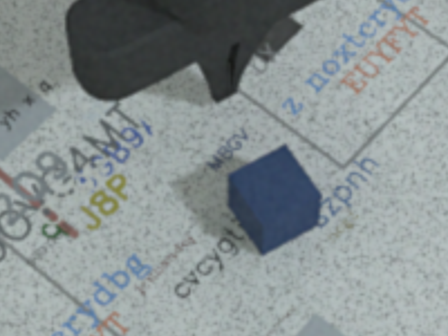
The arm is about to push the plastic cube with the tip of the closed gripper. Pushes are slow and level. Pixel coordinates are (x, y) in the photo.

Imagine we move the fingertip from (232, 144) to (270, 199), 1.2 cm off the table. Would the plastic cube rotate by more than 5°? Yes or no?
No
